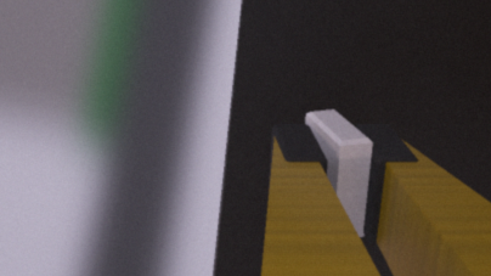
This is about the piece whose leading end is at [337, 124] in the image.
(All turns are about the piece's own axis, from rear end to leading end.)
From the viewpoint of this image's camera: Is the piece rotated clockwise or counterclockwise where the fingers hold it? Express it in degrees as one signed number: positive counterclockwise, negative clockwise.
12
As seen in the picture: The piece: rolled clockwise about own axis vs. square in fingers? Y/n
no
